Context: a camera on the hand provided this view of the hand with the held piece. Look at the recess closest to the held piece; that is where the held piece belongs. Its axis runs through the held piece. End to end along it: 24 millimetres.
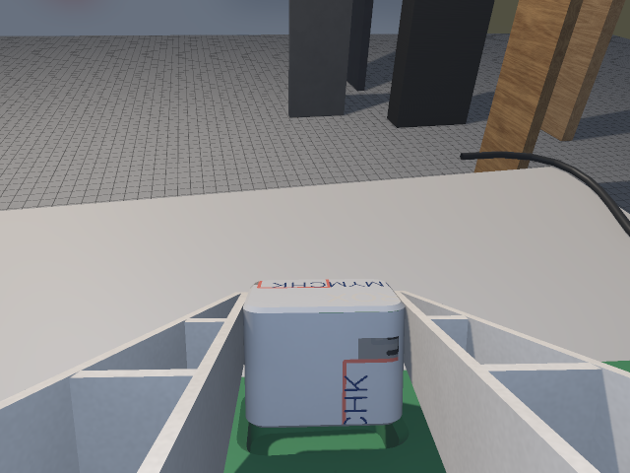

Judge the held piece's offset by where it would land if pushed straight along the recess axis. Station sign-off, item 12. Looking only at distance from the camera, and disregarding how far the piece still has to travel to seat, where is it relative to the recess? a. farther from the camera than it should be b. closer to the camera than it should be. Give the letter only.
b
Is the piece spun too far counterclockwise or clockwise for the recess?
Clockwise
